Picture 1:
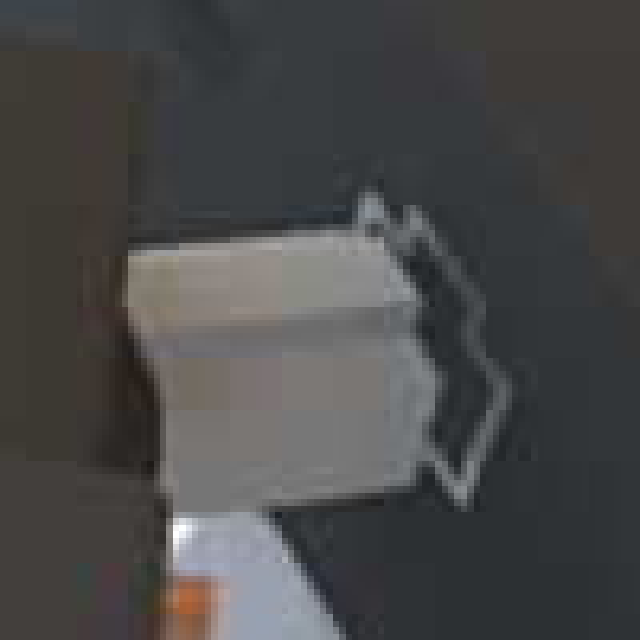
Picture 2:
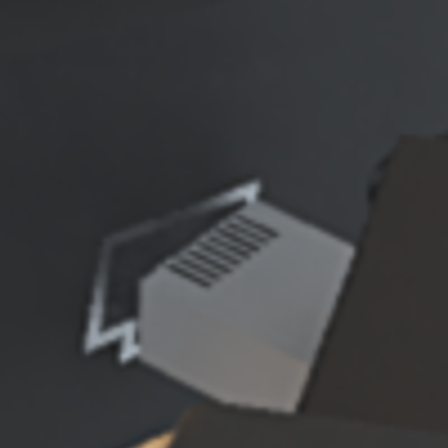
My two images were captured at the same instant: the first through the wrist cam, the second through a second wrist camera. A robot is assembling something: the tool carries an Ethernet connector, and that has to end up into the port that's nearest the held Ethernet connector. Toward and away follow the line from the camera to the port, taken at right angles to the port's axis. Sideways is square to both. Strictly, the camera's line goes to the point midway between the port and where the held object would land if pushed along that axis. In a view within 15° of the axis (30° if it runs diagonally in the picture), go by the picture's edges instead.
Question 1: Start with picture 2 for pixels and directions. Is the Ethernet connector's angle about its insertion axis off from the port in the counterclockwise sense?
Yes.
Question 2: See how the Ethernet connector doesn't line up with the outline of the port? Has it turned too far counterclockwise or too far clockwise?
counterclockwise
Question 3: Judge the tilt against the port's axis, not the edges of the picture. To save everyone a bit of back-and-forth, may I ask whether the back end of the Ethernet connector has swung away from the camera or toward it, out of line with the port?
Away
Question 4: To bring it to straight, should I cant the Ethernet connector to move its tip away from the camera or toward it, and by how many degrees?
Tip away from the camera, 7°
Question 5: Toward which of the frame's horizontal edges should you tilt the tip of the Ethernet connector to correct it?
Toward the top edge
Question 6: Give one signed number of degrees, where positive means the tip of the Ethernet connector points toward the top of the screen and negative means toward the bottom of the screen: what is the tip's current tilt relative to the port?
-6
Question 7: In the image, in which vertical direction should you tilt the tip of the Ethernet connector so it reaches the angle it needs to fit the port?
Up
